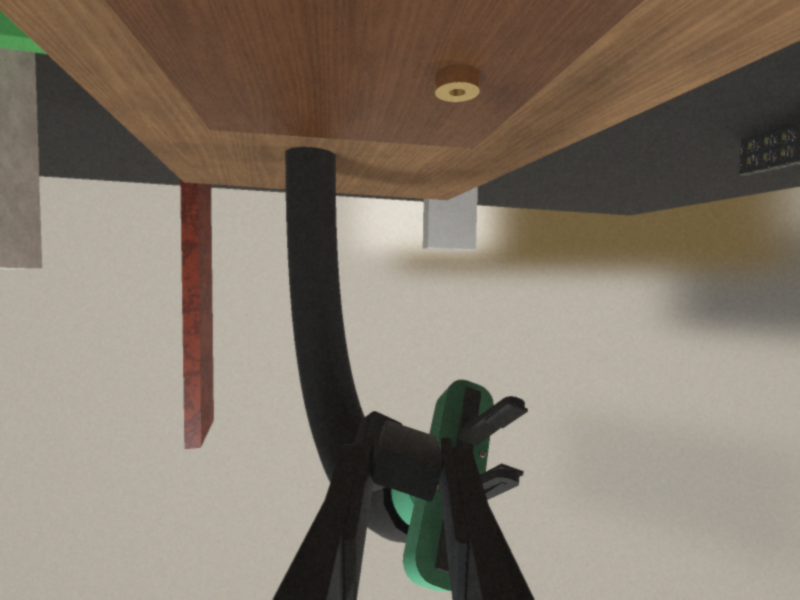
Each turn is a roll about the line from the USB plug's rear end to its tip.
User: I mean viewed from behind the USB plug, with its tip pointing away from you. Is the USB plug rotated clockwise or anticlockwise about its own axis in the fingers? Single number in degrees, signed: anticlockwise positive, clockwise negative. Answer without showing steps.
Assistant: -17
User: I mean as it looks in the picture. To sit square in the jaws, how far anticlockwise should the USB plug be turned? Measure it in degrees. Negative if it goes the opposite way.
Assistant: +17
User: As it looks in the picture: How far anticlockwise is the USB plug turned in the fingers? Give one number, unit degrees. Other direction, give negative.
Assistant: -17
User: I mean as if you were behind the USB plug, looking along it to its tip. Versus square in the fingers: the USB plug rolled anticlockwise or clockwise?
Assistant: clockwise
